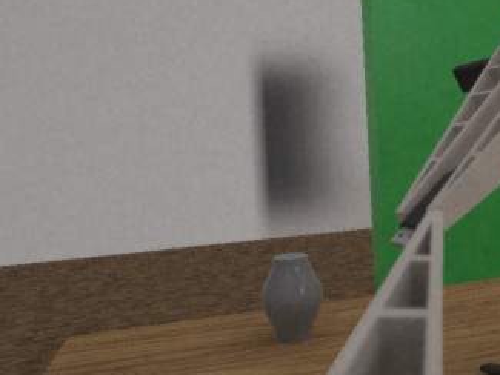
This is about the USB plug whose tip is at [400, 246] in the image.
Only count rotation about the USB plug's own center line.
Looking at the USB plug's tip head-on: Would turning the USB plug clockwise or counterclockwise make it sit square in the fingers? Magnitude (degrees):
Counterclockwise, 17°
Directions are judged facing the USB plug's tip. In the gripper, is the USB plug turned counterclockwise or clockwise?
Clockwise
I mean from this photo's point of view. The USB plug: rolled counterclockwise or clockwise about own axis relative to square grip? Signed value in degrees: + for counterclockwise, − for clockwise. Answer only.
-17
